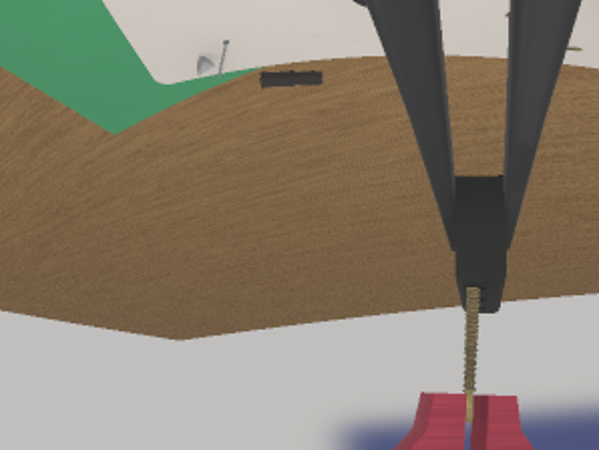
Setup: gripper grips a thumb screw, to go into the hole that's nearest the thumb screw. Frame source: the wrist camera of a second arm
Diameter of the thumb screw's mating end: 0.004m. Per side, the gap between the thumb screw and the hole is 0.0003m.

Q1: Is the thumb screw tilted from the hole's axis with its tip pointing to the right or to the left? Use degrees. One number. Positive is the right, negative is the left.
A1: +3
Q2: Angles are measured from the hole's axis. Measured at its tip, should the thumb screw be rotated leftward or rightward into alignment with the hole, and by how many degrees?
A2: Leftward, 3°
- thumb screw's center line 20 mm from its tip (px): (470, 359)
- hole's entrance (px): (478, 288)
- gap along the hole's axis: 0.2 mm
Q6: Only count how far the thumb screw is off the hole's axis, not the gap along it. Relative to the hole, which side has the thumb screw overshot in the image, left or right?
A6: Left
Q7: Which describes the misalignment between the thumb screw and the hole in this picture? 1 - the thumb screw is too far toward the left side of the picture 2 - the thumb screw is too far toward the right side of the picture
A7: 1
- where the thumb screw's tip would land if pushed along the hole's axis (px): (473, 287)
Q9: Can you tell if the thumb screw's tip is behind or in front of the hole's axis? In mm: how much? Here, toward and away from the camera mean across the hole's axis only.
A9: Hard to tell from this view: probably between 5.0 mm in front and 6.0 mm behind. A closer look or another angle would help.
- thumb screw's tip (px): (473, 288)
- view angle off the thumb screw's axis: 76°
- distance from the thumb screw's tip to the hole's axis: 1.9 mm
